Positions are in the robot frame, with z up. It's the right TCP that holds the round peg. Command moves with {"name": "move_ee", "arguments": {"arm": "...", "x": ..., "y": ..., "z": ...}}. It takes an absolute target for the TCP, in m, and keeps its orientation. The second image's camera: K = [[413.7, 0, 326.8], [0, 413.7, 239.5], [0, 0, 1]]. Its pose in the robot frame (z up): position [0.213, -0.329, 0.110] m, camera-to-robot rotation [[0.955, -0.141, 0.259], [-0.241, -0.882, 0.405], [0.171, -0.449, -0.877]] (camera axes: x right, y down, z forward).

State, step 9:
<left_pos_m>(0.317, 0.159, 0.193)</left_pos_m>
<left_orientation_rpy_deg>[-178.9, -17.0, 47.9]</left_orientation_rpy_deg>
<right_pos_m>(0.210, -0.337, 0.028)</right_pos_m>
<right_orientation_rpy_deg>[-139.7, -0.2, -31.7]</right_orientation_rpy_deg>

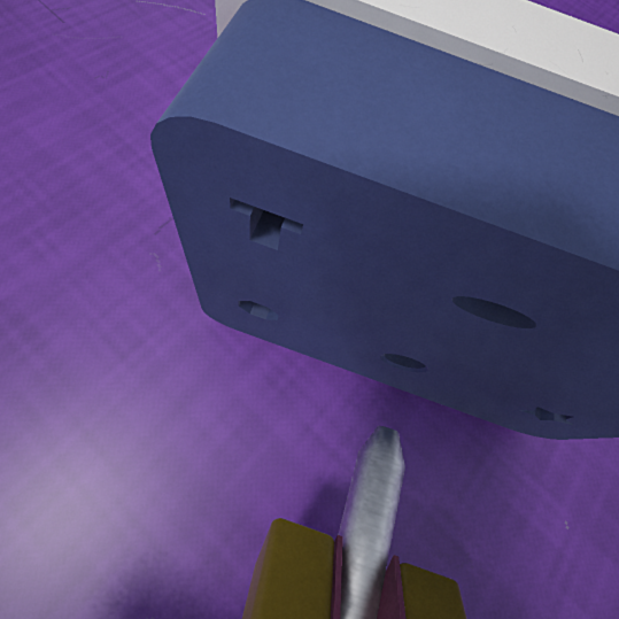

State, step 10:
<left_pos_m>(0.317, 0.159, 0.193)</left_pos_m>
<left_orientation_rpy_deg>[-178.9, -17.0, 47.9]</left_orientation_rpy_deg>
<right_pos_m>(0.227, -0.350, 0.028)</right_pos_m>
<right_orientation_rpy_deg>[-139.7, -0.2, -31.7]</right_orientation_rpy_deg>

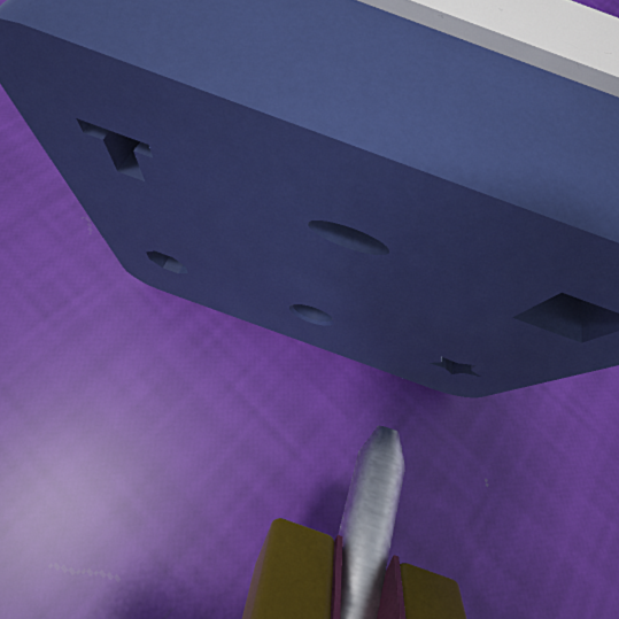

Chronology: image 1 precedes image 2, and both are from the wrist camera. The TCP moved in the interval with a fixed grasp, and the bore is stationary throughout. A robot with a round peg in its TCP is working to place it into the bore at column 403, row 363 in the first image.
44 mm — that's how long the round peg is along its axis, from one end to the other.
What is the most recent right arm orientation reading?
[-139.7, -0.2, -31.7]
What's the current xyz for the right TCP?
(0.227, -0.350, 0.028)
